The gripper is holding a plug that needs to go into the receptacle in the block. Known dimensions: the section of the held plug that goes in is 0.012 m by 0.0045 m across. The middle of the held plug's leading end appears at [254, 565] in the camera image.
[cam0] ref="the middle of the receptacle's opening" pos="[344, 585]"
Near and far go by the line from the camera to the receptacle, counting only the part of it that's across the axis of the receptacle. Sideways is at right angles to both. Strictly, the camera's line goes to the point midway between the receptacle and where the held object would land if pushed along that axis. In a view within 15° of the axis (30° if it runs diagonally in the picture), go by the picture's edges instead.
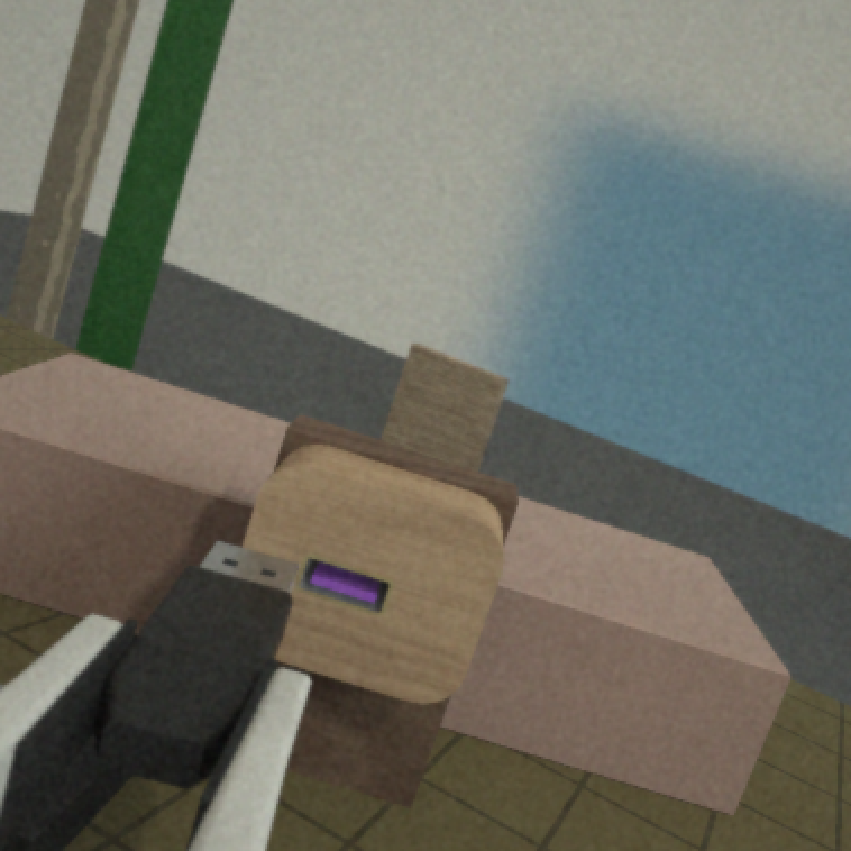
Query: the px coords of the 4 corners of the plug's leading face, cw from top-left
[216, 539], [300, 562], [292, 591], [209, 568]
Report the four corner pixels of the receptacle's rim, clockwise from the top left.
[308, 557], [390, 583], [380, 613], [298, 587]
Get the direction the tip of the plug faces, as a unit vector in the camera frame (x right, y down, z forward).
[-0.01, -0.23, 0.97]
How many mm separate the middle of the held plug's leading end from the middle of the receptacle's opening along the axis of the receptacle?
1.4 mm
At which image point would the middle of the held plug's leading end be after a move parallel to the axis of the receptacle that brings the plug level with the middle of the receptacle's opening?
[257, 562]
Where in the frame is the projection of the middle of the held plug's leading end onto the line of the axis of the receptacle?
[343, 589]
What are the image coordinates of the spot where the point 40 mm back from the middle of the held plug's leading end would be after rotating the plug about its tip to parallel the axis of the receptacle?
[160, 707]
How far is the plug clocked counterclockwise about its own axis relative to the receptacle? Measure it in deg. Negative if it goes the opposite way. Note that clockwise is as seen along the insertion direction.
2
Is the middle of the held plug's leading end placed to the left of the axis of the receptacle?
yes
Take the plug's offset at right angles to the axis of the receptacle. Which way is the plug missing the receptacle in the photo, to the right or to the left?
It's missing it to the left.
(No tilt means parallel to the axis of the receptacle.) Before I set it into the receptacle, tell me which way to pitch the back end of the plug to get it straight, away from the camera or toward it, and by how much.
Toward the camera by 3°
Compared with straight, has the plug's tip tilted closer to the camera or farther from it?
Closer to the camera.
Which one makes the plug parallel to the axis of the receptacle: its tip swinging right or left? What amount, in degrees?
right, 2°
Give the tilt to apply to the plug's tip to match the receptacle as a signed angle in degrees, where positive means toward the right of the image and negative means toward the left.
+2°
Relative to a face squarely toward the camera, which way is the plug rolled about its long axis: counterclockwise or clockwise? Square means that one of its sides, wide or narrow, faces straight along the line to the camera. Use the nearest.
counterclockwise
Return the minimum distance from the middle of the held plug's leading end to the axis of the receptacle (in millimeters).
12.8 mm
